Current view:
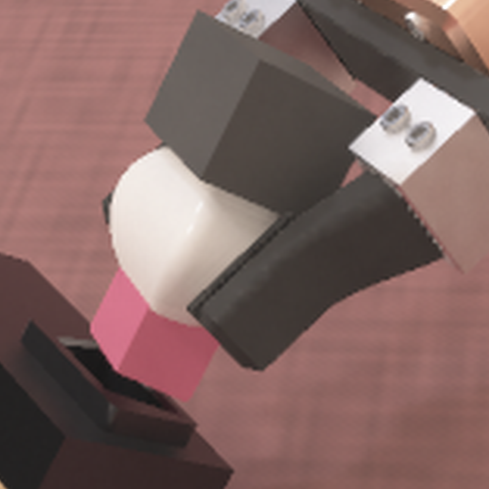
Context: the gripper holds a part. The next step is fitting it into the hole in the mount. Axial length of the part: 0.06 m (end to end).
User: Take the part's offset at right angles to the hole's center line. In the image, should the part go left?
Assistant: Yes

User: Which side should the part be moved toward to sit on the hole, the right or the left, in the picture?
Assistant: left

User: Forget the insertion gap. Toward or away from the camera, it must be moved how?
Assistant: Away from the camera

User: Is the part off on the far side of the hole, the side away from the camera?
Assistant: No

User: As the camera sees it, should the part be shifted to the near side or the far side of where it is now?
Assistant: the far side
